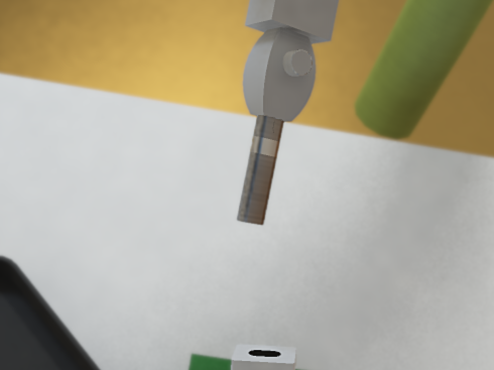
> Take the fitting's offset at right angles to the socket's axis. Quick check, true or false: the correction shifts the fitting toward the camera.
True
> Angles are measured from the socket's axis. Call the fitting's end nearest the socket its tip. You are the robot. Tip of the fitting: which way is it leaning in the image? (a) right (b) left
b
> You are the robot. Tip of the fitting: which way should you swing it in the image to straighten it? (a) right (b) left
a
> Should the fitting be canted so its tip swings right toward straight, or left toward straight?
Right
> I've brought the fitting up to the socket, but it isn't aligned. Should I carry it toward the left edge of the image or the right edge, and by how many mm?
The right edge, 2 mm
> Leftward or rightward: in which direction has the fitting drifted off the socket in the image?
Leftward
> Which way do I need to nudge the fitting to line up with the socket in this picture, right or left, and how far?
Right, 2 mm
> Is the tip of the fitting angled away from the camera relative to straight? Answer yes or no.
no
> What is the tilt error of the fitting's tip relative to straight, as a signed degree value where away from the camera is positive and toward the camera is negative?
-5.9°
